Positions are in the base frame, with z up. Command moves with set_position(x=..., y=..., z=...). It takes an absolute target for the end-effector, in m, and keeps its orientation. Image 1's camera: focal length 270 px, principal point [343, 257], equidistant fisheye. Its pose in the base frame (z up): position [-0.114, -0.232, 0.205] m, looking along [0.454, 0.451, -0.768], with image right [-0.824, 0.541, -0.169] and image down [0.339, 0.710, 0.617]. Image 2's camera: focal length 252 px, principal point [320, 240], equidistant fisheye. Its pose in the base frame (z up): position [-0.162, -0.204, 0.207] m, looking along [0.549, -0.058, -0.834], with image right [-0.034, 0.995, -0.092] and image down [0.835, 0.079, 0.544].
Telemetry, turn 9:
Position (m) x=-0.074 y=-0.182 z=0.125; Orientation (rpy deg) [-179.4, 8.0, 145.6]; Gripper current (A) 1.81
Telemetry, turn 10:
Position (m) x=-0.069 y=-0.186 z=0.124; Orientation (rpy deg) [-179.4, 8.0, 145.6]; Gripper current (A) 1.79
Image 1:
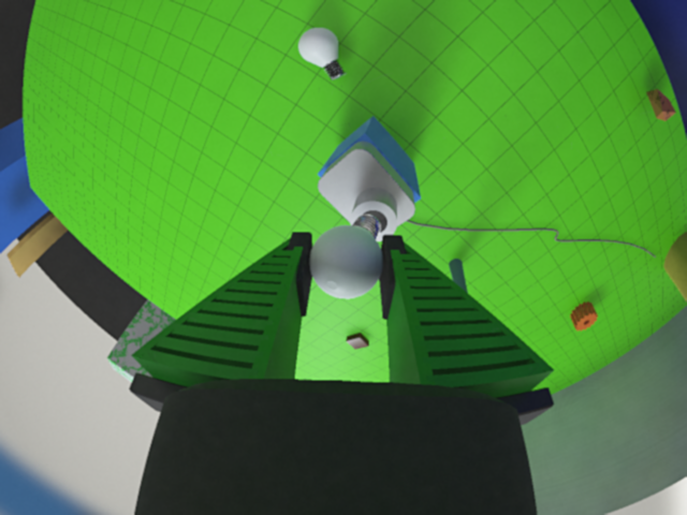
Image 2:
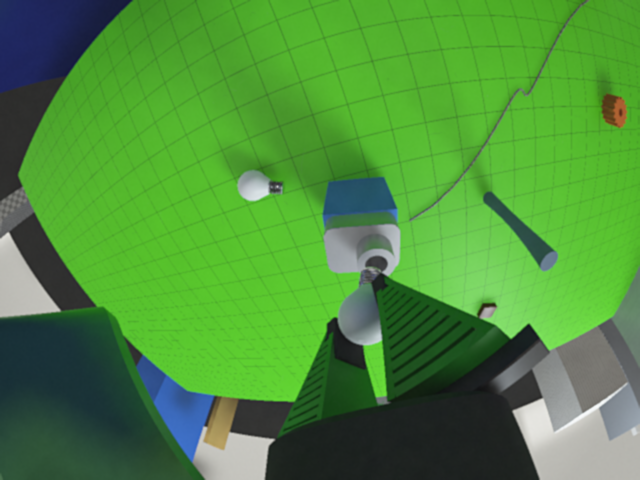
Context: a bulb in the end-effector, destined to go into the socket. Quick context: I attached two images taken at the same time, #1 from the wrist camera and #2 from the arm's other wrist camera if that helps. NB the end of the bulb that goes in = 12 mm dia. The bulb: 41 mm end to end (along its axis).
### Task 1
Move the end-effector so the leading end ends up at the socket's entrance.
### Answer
set_position(x=-0.069, y=-0.182, z=0.116)
